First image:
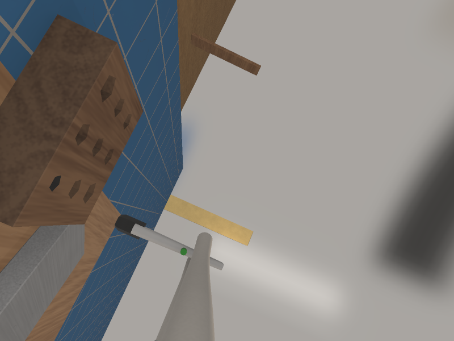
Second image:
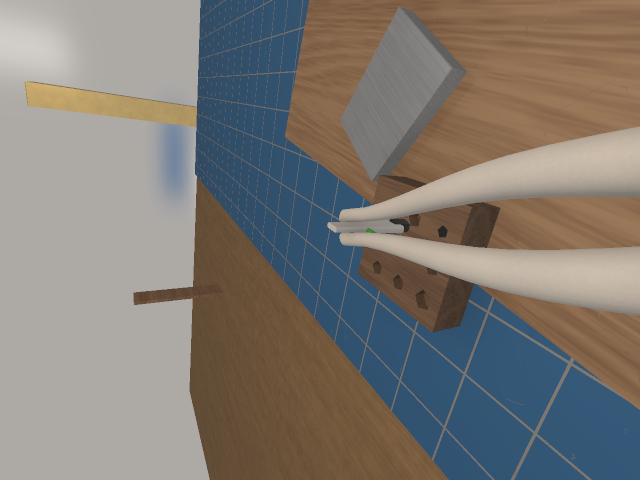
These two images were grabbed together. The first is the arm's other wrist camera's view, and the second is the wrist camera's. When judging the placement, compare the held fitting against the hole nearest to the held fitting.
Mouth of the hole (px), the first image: [55, 183]
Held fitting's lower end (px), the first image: [117, 220]
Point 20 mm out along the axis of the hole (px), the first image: [105, 205]
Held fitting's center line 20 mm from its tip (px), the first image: [166, 242]
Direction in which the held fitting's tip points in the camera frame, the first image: [-0.91, -0.42, -0.06]
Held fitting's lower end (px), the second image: [406, 225]
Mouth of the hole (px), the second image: [442, 232]
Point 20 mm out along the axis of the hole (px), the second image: [415, 232]
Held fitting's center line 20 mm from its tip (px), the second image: [374, 226]
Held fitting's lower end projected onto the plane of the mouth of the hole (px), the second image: [443, 225]
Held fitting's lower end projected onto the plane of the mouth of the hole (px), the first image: [51, 191]

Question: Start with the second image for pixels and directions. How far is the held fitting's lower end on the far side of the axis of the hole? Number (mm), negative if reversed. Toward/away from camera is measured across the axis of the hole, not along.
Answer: -1

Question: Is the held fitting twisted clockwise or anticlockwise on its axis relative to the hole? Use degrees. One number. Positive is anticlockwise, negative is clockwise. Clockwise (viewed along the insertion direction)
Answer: -0.6
